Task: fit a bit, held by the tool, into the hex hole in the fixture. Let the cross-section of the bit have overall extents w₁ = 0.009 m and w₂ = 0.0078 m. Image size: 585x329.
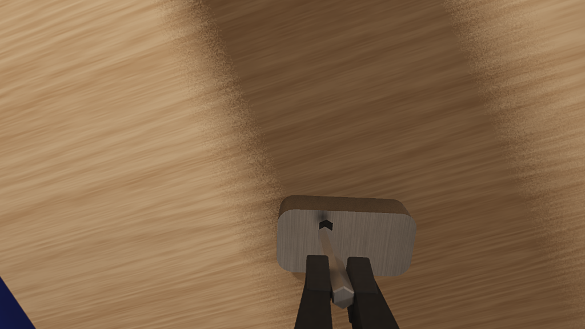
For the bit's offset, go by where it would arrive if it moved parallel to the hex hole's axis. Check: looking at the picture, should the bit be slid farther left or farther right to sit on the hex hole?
Farther right
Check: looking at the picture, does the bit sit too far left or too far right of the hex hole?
Too far left
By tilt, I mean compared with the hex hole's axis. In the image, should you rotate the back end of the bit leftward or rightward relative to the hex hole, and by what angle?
Leftward, 3°
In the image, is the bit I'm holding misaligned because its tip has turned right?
No
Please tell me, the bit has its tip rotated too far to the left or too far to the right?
Too far to the left.
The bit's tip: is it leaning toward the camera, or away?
away
